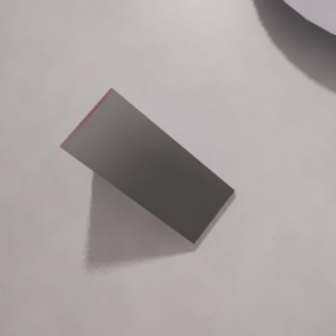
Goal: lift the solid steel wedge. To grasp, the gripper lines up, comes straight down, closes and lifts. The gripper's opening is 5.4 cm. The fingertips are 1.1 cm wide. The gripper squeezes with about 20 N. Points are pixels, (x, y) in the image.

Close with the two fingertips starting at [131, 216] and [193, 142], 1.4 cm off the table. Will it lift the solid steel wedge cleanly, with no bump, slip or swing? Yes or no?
Yes
